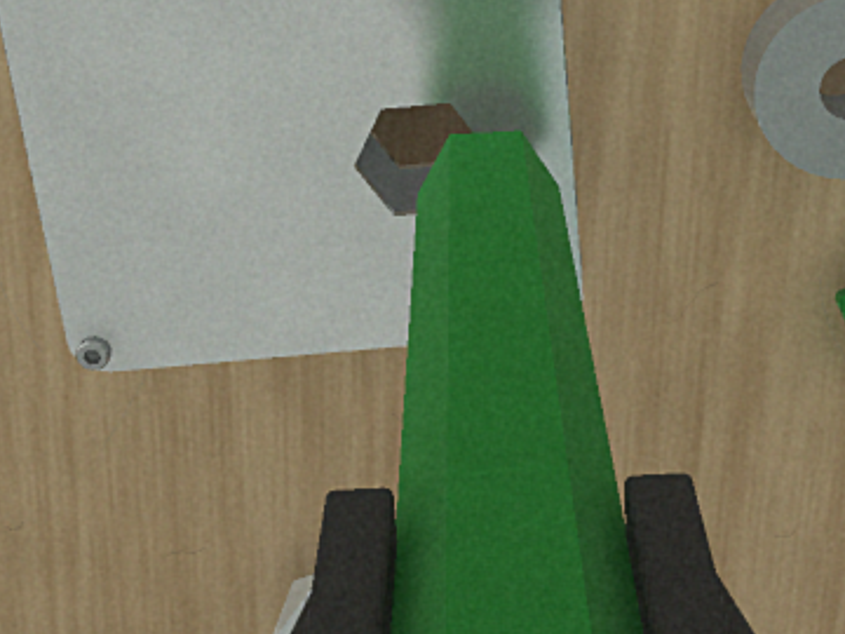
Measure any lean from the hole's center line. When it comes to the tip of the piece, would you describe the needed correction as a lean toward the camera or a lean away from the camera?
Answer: Toward
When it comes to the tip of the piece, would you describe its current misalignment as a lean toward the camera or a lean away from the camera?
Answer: Away
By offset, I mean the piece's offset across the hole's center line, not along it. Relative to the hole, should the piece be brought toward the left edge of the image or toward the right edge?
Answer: It should be brought toward the left edge.
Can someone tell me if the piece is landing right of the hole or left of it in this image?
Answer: It's landing right of it.
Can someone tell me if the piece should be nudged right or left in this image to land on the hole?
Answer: It should be nudged left.
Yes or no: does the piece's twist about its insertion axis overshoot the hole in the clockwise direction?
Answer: Yes
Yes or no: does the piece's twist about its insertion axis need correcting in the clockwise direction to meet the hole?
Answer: No
